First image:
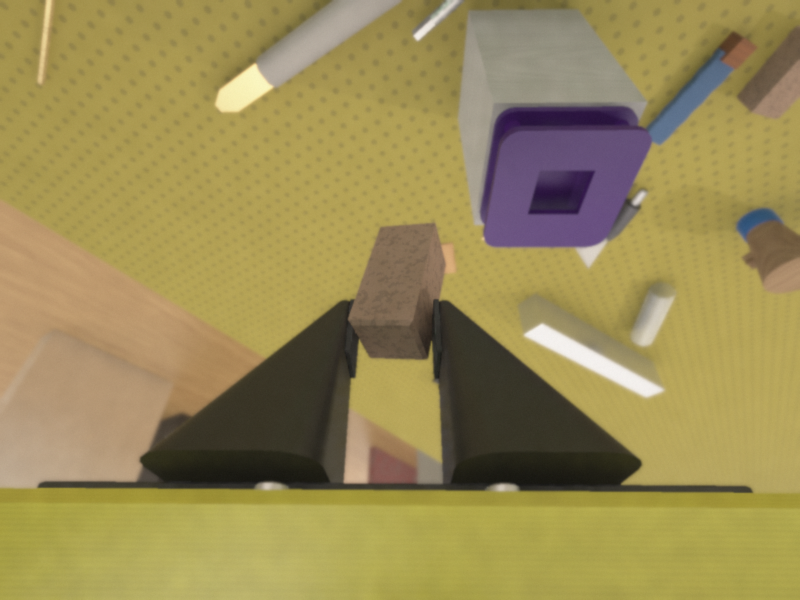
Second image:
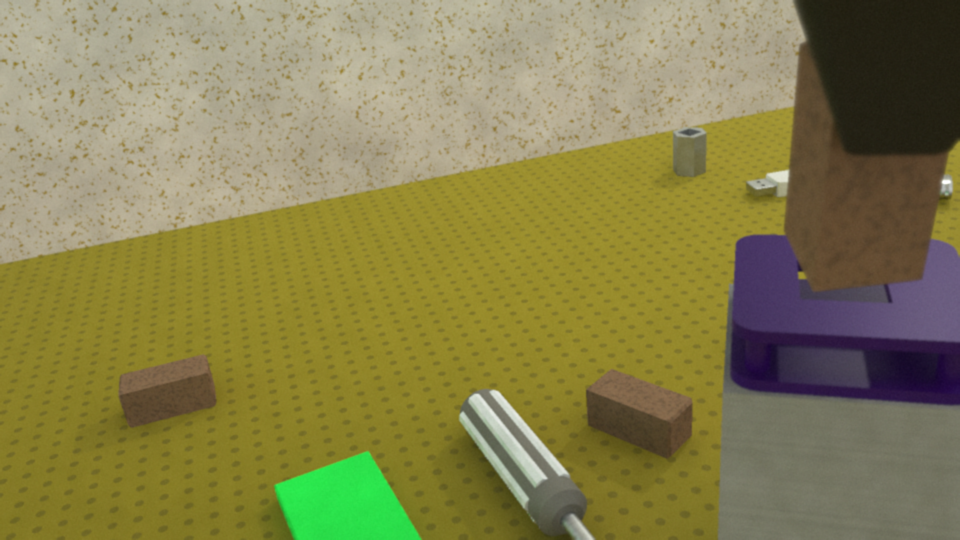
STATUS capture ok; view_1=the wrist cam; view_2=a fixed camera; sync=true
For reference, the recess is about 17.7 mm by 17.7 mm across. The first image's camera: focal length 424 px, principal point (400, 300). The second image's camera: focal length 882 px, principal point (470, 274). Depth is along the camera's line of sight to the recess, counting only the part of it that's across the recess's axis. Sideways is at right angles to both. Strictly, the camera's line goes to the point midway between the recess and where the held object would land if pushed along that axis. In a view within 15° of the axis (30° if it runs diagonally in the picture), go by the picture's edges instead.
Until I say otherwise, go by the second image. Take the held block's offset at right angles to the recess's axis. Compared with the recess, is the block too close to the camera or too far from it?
Too close

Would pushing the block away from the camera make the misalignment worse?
No

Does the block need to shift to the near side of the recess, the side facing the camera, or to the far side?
far

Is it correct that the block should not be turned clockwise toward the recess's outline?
No

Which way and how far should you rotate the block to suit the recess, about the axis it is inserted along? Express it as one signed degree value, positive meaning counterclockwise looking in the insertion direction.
-14.5°

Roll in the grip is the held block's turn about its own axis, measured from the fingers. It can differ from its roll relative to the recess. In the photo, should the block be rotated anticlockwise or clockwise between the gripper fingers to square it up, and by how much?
It should be rotated 14.6° clockwise between the fingers.

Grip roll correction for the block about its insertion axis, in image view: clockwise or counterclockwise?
clockwise

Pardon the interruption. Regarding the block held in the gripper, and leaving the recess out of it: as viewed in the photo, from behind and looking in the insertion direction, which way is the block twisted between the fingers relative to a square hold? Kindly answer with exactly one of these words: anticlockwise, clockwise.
anticlockwise

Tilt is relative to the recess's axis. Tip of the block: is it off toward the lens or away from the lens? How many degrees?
Away from the lens, 10.9°

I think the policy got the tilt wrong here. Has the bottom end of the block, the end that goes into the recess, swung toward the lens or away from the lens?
away

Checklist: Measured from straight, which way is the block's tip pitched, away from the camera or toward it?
The tip is pitched 10.9° away from the camera.

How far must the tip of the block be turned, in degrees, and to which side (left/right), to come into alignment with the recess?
1.7 degrees, right

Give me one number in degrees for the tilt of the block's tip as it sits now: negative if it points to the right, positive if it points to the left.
+1.7°
